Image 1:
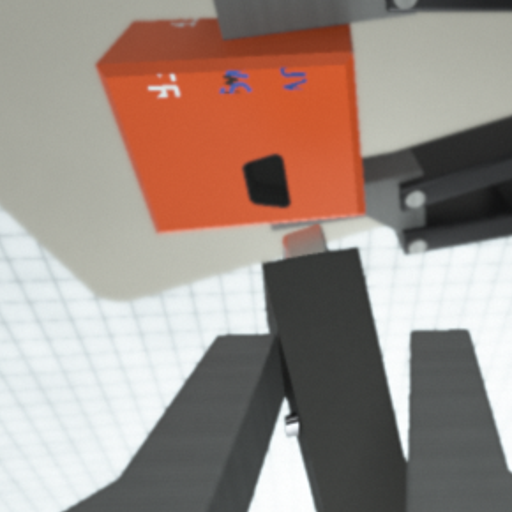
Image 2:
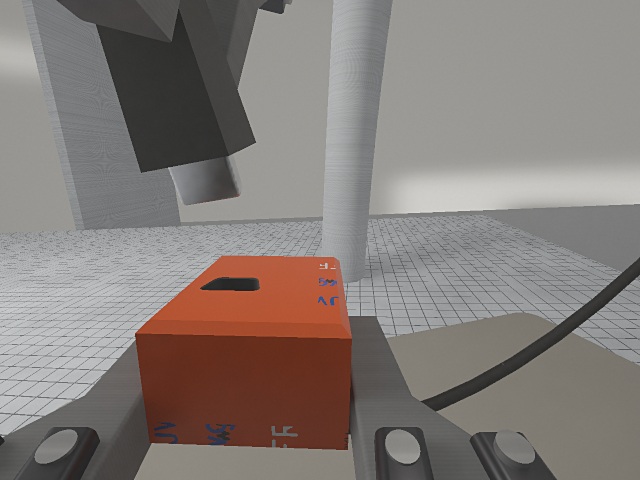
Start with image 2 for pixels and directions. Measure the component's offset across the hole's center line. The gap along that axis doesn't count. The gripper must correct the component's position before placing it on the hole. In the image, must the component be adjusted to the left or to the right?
To the right
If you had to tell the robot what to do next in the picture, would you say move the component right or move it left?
I'd say move it right.
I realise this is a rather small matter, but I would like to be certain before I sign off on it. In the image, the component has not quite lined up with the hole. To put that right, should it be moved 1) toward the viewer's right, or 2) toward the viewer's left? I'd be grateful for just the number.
1
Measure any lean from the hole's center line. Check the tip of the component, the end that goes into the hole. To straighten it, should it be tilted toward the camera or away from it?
Toward the camera
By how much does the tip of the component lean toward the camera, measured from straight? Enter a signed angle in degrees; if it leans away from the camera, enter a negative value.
-7°
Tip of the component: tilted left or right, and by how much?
Right by 14°
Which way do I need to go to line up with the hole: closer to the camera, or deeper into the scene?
Deeper into the scene.
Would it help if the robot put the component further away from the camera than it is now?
Yes
